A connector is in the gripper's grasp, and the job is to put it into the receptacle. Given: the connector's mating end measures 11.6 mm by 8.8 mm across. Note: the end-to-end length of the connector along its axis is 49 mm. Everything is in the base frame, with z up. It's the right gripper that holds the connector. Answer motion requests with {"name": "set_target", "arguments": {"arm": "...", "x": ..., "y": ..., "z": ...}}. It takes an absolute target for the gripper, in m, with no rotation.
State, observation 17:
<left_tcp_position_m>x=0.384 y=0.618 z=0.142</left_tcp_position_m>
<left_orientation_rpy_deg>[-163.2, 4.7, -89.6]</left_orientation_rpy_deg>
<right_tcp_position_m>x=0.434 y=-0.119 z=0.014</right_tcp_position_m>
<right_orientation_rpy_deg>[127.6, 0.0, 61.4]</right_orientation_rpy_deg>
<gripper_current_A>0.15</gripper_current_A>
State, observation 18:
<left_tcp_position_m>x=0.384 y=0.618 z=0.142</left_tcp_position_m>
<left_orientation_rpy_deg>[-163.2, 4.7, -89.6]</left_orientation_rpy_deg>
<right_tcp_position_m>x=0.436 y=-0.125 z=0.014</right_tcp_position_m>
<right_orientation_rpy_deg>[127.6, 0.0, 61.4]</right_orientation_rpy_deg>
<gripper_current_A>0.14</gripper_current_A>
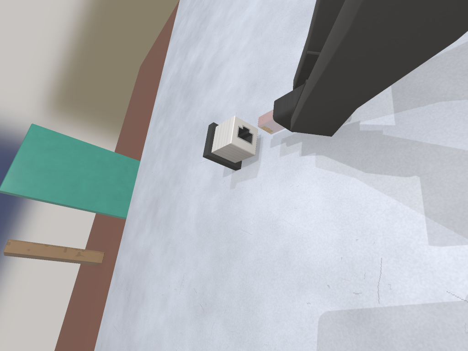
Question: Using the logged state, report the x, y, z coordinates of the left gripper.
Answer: x=0.384 y=0.618 z=0.142

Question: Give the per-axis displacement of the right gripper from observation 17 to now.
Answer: x=0.002 y=-0.006 z=0.000
